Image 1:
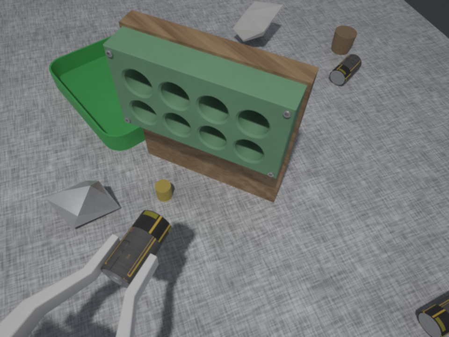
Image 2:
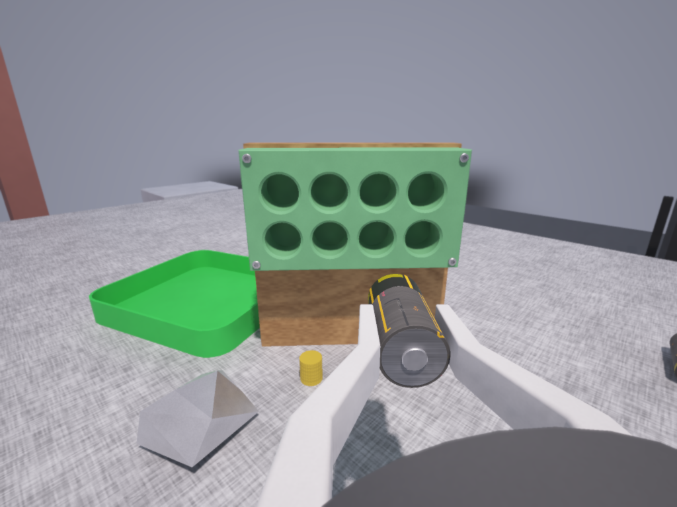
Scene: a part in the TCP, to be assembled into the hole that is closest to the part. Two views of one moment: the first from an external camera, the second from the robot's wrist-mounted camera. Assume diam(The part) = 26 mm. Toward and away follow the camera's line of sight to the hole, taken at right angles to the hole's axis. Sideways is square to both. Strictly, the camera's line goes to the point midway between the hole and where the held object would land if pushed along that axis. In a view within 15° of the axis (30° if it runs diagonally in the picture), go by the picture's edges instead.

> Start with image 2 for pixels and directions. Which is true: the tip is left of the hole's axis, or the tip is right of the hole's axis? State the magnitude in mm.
Left, 4.0 mm

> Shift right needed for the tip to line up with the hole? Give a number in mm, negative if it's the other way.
4.0

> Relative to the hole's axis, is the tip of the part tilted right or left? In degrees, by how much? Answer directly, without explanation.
Right, 1 deg

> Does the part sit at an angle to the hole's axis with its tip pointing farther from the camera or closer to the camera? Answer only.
Farther

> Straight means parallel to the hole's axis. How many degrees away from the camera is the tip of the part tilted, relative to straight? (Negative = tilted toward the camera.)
3°
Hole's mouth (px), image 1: (211, 138)
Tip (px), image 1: (157, 220)
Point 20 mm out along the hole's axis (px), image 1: (202, 154)
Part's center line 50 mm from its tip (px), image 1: (116, 279)
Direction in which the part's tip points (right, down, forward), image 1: [0.43, -0.70, 0.56]
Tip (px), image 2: (394, 297)
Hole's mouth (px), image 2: (376, 239)
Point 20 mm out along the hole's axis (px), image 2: (380, 248)
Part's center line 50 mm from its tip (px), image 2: (414, 358)
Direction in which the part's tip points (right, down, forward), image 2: [0.00, -0.28, 0.96]
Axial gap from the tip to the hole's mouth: 89.8 mm
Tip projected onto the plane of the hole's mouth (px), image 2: (371, 241)
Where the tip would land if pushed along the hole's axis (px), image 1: (208, 137)
